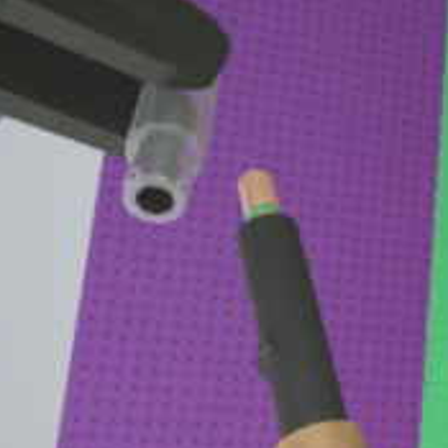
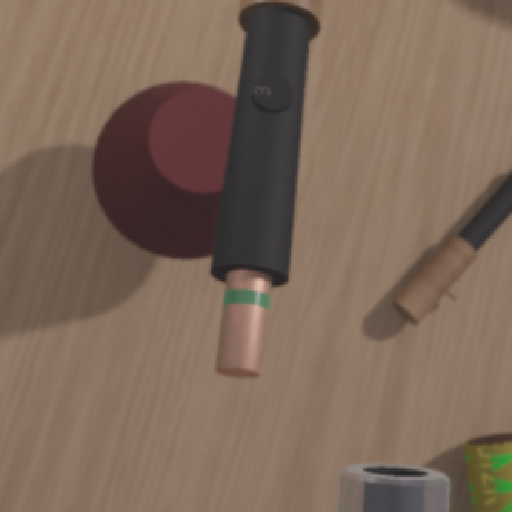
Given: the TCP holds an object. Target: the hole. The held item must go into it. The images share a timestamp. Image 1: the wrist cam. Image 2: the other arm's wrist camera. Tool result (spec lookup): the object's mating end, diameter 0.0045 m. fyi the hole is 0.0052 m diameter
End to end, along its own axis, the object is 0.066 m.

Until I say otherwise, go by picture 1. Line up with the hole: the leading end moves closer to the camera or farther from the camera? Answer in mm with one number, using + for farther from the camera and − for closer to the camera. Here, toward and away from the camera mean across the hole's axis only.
12
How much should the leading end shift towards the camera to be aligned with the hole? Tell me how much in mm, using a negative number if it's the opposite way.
-12
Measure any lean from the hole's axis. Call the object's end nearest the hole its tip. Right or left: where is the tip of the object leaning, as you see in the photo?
left
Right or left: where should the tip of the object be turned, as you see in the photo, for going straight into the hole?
right
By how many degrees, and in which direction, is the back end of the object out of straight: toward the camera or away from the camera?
4°, away from the camera
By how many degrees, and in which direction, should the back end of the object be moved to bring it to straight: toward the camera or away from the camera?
4°, toward the camera
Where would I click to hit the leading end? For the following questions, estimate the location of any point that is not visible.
(255, 181)
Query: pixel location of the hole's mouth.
(154, 200)
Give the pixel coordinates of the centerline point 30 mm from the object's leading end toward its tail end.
(299, 364)
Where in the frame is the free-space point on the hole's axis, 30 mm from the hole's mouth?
(117, 360)
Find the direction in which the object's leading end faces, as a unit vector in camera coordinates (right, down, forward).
[-0.30, -0.74, 0.61]
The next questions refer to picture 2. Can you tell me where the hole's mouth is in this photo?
(395, 471)
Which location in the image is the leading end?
(238, 373)
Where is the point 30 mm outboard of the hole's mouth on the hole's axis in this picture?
(415, 131)
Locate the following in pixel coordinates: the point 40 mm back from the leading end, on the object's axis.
(279, 24)
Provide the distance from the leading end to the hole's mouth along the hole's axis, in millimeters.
7 mm
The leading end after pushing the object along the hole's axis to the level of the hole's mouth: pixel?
(231, 446)
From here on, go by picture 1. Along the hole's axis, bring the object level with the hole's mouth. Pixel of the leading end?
(257, 151)
